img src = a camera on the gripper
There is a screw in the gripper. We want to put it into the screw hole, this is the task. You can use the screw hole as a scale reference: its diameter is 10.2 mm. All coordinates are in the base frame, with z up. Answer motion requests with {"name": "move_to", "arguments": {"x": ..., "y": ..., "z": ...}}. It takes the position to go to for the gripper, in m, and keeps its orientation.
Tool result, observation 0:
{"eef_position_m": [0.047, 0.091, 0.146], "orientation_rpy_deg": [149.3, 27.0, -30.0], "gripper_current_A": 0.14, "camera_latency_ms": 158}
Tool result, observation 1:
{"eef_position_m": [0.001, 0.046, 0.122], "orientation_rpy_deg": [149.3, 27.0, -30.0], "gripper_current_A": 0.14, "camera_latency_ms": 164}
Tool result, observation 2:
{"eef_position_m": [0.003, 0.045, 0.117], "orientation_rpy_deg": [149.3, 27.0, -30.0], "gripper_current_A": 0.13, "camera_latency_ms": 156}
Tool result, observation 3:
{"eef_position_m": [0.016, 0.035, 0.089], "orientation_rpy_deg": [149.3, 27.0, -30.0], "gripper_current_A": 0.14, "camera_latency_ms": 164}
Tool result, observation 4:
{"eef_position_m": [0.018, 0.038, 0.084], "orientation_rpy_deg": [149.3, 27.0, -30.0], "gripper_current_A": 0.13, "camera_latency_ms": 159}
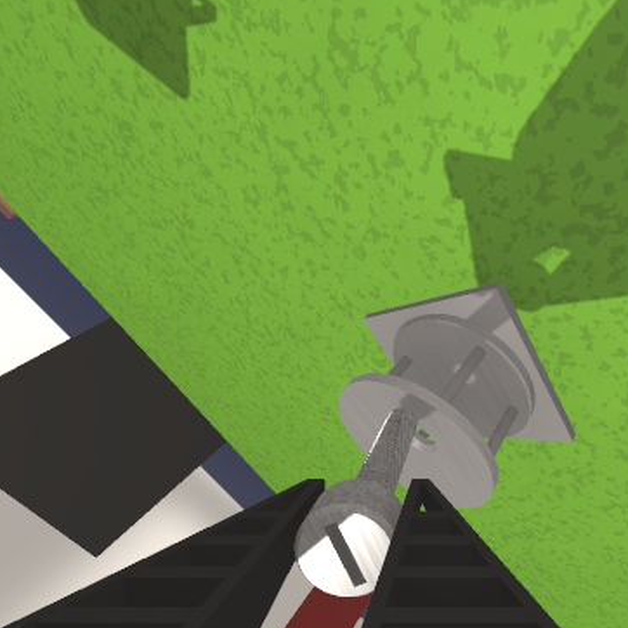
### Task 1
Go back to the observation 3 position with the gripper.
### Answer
{"name": "move_to", "arguments": {"x": 0.016, "y": 0.035, "z": 0.089}}
